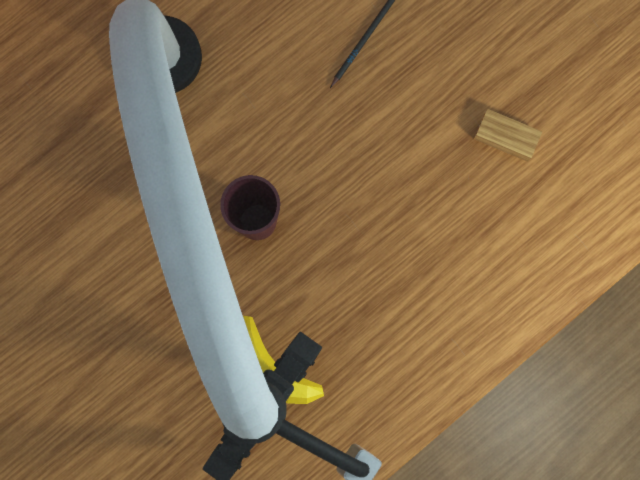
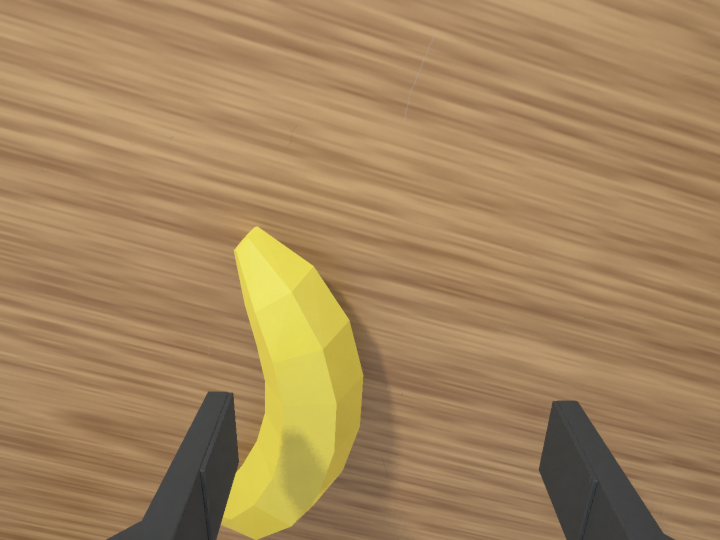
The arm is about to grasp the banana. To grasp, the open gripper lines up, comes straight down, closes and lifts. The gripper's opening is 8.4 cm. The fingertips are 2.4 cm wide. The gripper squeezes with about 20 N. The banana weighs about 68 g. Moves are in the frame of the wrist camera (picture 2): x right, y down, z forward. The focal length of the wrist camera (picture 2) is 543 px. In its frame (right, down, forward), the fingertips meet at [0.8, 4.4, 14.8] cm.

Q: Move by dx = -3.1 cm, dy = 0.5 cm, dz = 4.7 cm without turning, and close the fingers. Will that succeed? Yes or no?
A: Yes

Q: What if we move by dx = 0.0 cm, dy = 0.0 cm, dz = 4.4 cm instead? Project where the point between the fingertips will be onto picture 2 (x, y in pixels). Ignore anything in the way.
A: [383, 394]

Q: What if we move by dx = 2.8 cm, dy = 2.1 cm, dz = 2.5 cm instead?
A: [473, 474]

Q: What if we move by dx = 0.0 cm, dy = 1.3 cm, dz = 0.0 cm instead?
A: [390, 479]

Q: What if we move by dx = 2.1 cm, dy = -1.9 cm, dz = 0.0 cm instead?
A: [468, 362]
